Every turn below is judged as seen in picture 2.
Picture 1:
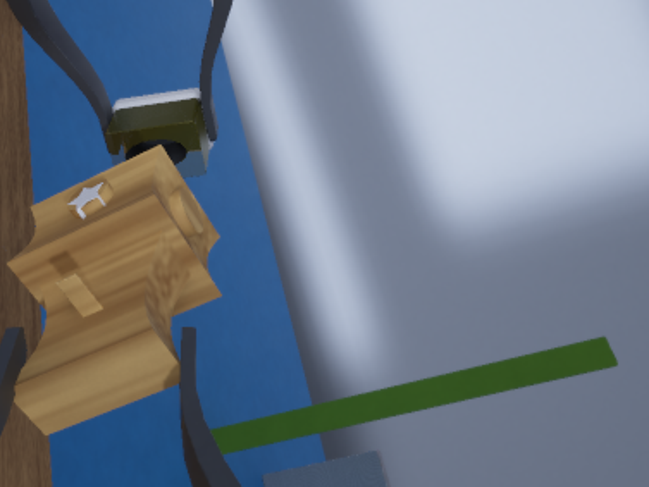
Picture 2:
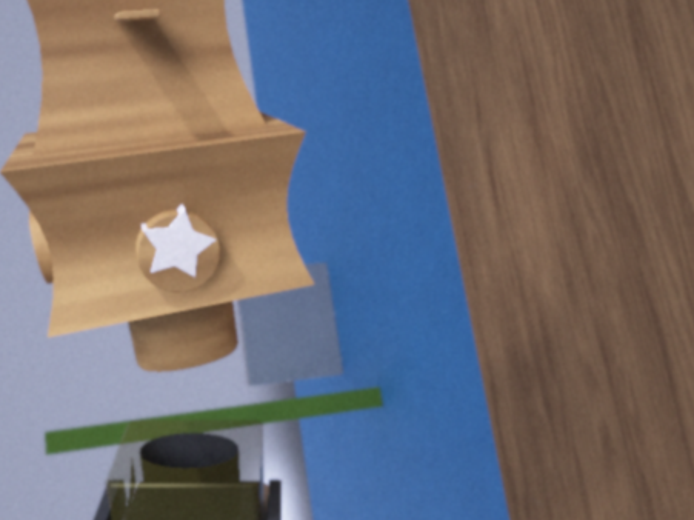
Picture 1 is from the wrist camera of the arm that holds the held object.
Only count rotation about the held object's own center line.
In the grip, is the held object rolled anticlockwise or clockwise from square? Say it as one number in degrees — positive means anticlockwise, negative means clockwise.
+28

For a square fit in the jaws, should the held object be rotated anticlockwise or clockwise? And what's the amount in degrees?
28 deg clockwise
